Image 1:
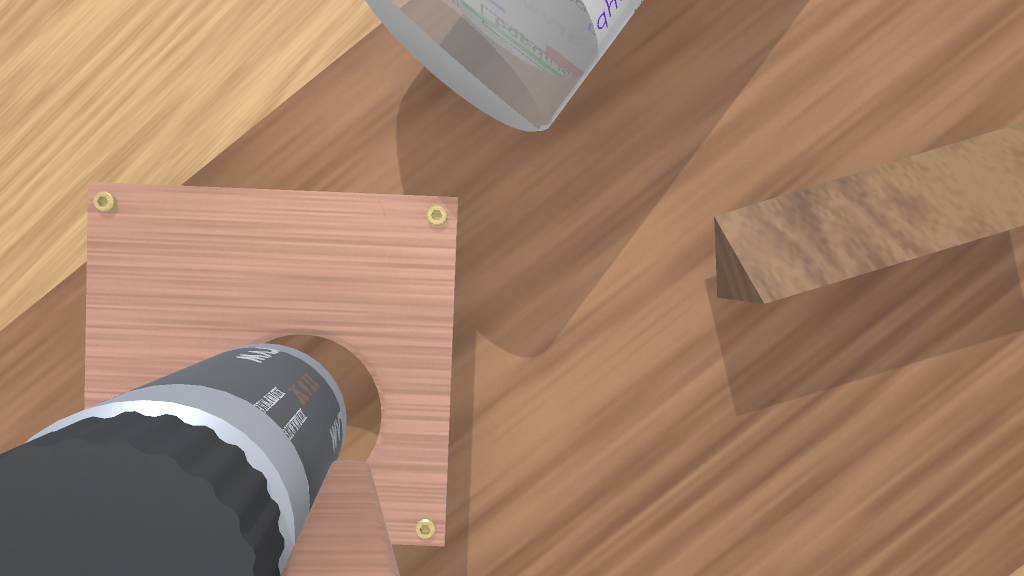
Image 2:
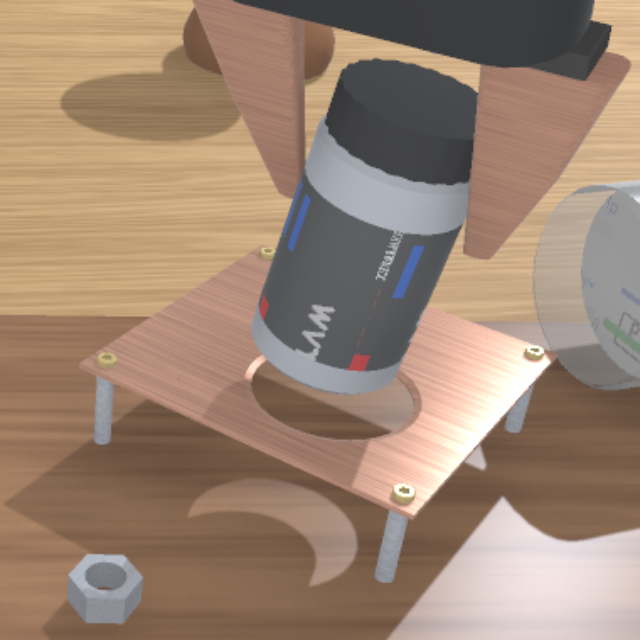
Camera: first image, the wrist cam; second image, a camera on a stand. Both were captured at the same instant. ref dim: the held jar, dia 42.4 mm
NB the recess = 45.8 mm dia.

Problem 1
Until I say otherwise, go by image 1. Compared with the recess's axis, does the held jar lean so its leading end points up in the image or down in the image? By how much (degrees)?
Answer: down, 1 degree

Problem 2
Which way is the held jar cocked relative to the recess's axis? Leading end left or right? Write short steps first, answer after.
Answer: Leading end at (264, 422)
50 mm back along its center line: (180, 506)
If it were straight, that would be at (126, 511)
The difference has a component of 51.2 px right
At about 5.96 px/mm, that's 51.2 / 5.96 = 8.6 mm
Its rear end leans asin(8.6 / 50) = 10° that way, so its leading end points left
So: left

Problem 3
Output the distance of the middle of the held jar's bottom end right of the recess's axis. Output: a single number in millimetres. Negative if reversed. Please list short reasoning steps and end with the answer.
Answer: Leading end at (264, 422), recess at (300, 414)
Gap along the axis ≈ 10.6 mm
Pushed straight in, it lands at (281, 411)
Its miss has a component of 18.8 px left
Scale that way ≈ 3.51 px/mm
Offset = 18.8 / 3.51 = 5.4 mm
So: -5.4

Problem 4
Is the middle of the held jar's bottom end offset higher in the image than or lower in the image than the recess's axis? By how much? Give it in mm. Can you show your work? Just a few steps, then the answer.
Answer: Leading end at (264, 422), recess at (300, 414)
Gap along the axis ≈ 10.6 mm
Pushed straight in, it lands at (281, 411)
Its miss has a component of 3.3 px up in the image
Scale that way ≈ 3.48 px/mm
Offset = 3.3 / 3.48 = 0.9 mm
So: higher, 0.9 mm

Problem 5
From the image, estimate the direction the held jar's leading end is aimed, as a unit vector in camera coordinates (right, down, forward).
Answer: [-0.17, -0.02, 0.98]

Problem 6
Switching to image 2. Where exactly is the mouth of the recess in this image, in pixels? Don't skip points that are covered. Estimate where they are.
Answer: (332, 389)

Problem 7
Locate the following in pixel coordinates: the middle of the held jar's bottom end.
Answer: (322, 349)

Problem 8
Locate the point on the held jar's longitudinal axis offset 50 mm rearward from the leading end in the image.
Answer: (382, 195)

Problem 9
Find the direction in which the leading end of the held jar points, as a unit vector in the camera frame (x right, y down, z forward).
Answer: [-0.21, 0.76, 0.62]

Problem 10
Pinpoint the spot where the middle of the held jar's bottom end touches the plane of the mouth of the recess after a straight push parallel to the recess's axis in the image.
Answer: (317, 381)
